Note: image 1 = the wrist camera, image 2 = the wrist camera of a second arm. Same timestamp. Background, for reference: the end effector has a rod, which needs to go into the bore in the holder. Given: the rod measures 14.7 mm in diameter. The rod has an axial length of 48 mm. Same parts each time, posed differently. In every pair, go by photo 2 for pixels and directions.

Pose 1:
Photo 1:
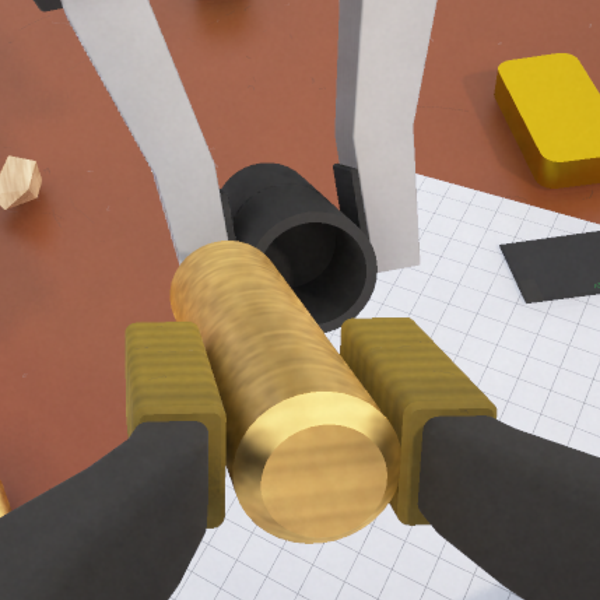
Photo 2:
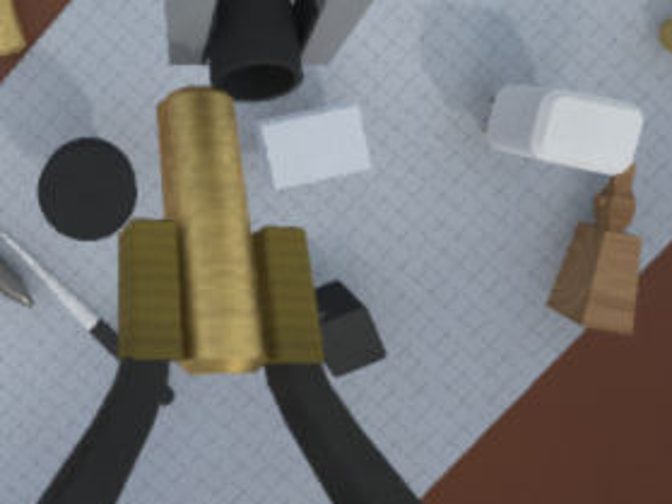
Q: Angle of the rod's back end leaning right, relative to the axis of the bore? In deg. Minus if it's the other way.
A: 2
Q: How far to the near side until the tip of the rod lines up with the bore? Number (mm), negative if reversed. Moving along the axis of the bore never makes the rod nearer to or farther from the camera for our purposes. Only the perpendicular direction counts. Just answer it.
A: -4.8
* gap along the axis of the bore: 4.3 mm

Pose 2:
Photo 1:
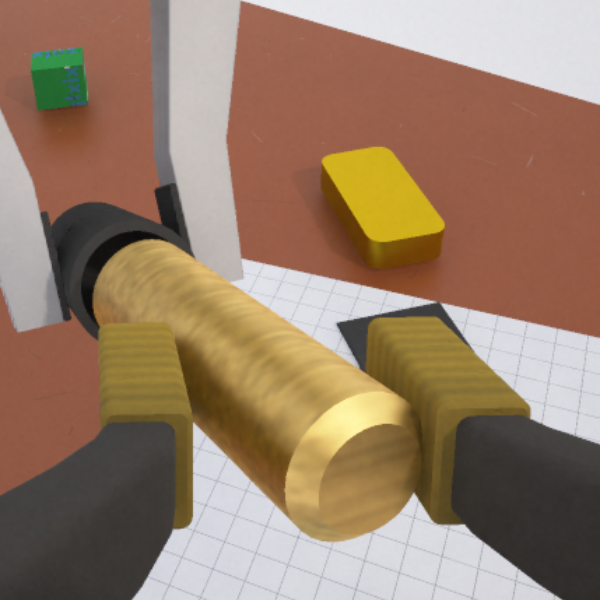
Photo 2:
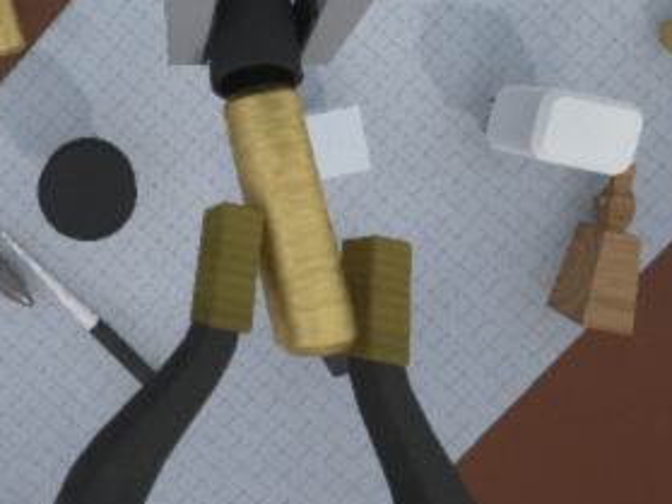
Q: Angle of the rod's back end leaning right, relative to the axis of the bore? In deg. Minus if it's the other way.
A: 6
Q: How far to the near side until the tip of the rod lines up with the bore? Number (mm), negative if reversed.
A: 0.0
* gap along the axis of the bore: 1.8 mm

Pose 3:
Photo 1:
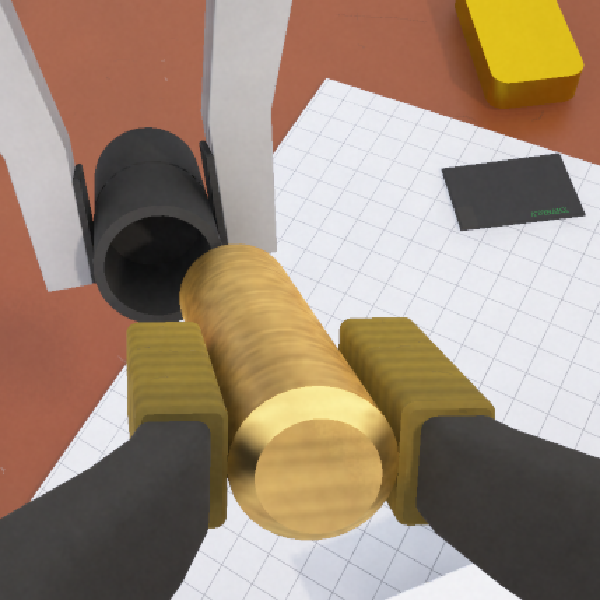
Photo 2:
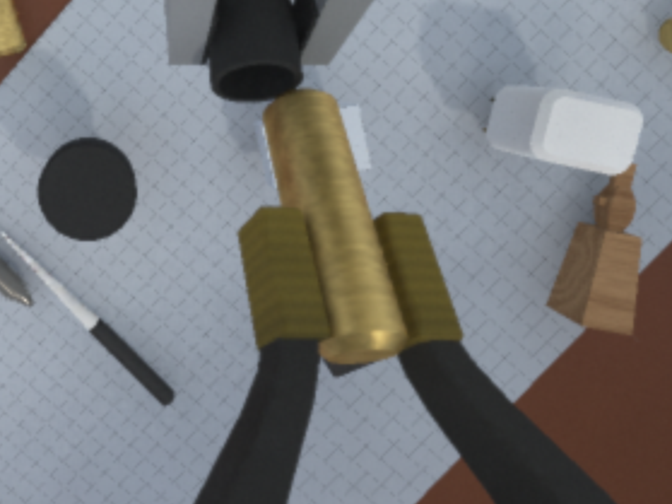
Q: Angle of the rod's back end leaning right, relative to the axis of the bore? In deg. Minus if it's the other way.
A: 4
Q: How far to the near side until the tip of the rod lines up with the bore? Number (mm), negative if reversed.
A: 7.2
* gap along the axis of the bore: 2.2 mm

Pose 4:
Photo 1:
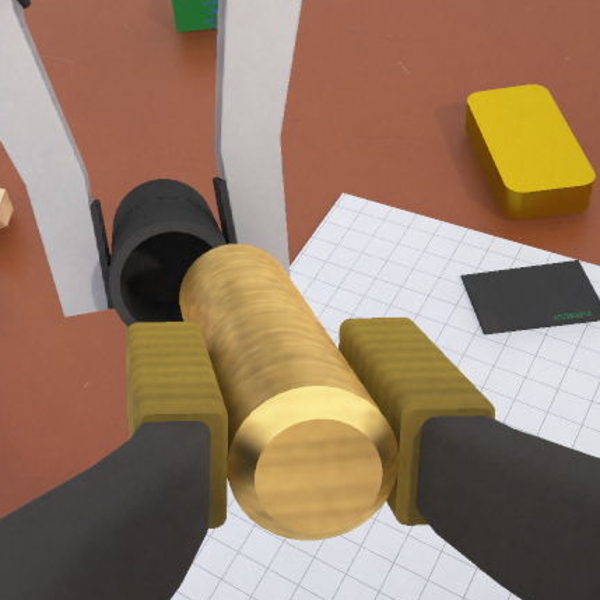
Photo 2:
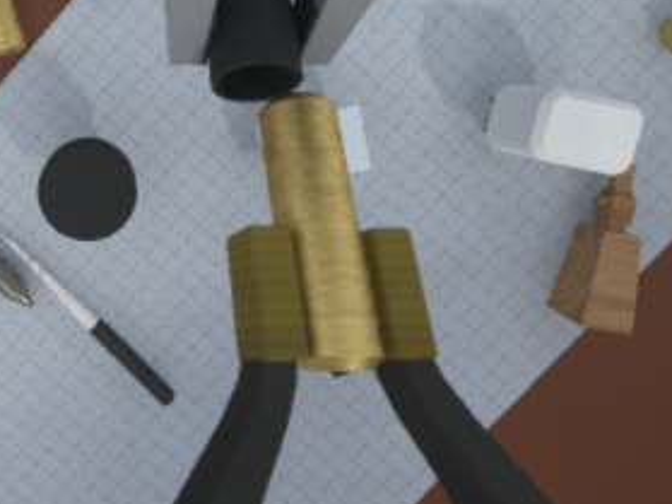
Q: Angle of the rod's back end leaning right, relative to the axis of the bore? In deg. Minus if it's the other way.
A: 1
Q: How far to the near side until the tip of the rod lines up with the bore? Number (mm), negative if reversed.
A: 3.8
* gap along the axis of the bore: 3.5 mm
